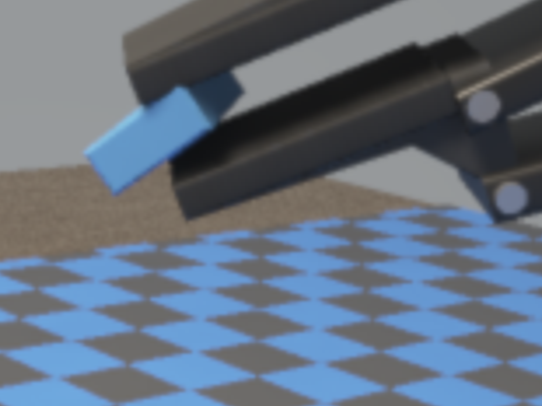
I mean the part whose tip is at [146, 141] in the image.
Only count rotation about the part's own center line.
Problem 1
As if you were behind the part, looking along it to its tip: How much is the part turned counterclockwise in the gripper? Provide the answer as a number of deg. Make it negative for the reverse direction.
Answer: -16
